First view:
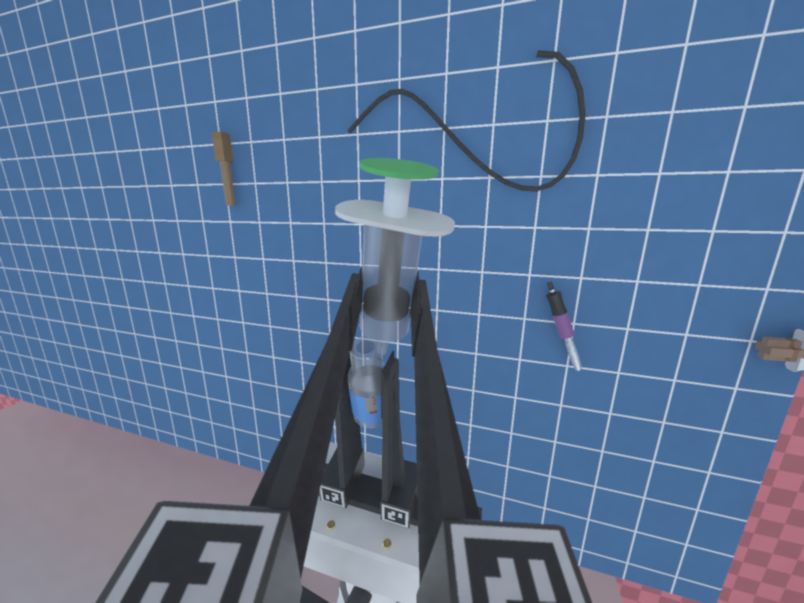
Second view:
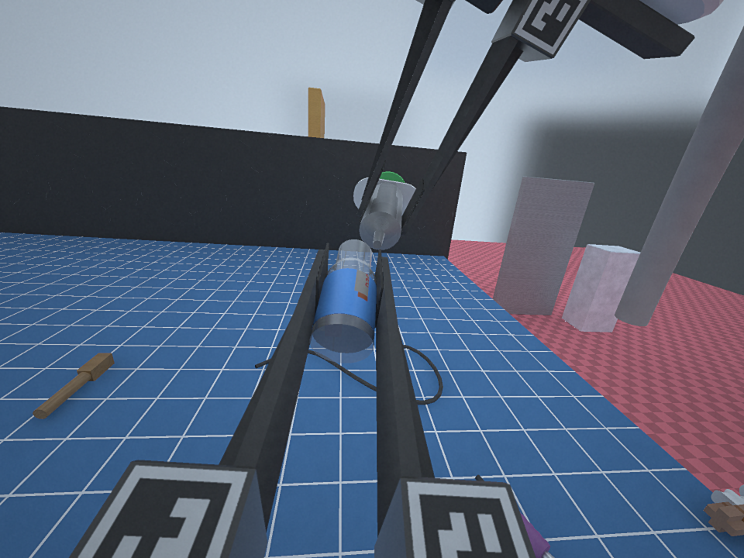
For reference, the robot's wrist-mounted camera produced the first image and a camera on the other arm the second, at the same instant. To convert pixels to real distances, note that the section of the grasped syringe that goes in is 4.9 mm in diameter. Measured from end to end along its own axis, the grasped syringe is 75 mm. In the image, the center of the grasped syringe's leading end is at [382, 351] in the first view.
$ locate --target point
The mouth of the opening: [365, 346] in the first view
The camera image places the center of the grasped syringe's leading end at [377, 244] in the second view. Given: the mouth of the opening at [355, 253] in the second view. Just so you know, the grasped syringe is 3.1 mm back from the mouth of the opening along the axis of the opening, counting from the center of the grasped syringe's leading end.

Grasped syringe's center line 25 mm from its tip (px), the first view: [386, 302]
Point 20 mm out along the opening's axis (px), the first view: [362, 311]
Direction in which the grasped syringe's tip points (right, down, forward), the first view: [-0.10, 0.84, 0.53]
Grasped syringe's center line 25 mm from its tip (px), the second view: [381, 221]
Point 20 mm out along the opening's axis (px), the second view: [358, 228]
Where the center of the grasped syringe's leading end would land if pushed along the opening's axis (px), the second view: [377, 248]
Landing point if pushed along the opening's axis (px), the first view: [382, 356]
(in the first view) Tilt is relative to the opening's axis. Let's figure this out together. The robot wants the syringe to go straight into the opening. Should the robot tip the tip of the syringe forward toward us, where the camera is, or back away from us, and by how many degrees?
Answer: Back away from us, 4 degrees.
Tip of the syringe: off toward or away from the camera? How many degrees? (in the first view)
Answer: Toward, 4°
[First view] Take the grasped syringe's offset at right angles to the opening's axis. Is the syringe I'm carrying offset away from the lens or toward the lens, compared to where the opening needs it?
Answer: It's offset toward the lens.
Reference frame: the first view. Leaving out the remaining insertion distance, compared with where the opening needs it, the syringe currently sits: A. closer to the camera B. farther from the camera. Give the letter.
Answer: A
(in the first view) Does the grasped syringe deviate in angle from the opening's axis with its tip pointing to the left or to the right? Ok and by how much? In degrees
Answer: Left, 6 degrees
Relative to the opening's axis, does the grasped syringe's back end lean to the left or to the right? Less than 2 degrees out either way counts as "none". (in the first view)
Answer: Right
